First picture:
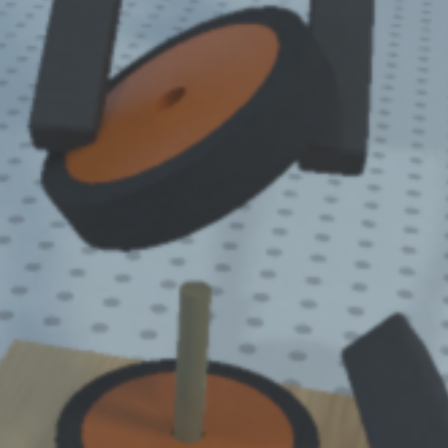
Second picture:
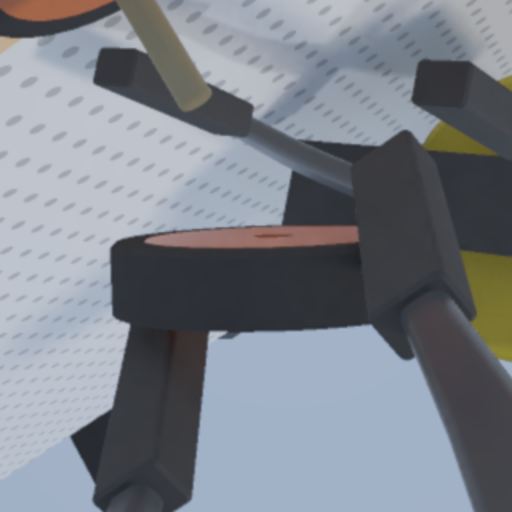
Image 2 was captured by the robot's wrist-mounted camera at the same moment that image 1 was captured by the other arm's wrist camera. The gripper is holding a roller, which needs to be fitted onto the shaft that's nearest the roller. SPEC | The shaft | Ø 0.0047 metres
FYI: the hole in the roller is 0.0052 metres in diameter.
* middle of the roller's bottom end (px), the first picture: (204, 150)
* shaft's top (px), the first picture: (195, 288)
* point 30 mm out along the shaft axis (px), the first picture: (206, 96)
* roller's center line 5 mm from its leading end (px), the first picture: (185, 122)
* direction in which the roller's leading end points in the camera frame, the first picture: [0.52, 0.63, 0.58]
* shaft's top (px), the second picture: (196, 101)
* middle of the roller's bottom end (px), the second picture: (273, 235)
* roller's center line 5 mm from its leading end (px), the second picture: (274, 274)
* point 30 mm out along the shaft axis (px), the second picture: (311, 292)
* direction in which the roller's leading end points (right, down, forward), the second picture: [-0.03, -1.00, -0.06]
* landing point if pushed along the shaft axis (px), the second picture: (191, 99)
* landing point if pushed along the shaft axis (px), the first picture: (196, 283)
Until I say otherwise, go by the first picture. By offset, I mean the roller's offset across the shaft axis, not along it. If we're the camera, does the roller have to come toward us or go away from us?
toward us
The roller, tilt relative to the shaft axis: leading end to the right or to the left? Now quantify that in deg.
right, 33°
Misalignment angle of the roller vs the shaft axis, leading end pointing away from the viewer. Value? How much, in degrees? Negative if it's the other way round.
5
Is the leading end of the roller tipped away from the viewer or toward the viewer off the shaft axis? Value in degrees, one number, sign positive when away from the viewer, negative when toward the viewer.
5
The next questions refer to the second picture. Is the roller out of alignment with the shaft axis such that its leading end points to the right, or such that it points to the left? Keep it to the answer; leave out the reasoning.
right
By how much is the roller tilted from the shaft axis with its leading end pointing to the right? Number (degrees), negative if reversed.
29
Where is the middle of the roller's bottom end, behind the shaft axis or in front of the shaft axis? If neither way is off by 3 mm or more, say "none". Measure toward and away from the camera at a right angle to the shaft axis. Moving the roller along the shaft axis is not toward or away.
none
